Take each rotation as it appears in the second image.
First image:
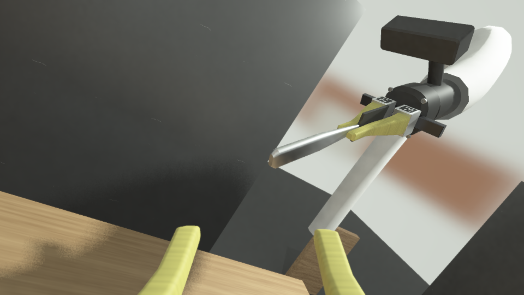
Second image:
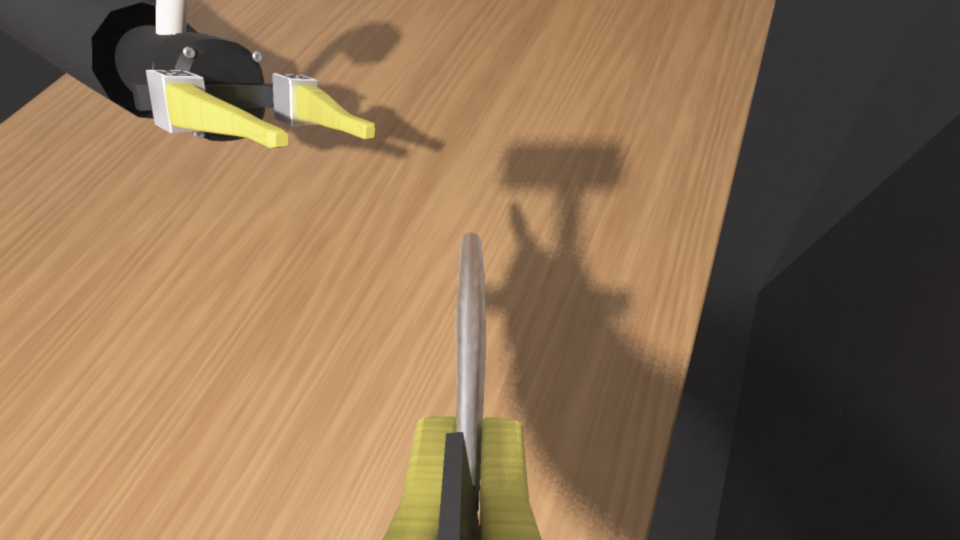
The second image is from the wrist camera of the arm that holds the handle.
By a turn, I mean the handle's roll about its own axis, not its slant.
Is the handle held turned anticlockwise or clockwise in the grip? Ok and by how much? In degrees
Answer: Anticlockwise, 7 degrees

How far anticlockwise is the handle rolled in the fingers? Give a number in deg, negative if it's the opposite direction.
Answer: 7

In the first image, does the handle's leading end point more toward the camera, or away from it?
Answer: Toward
